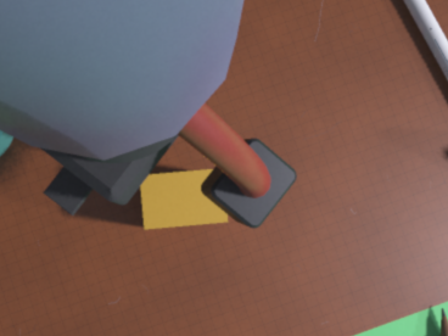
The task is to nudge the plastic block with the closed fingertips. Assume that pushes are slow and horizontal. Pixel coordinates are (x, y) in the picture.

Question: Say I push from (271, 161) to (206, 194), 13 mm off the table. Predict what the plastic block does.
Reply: It slides along with almost no turn.
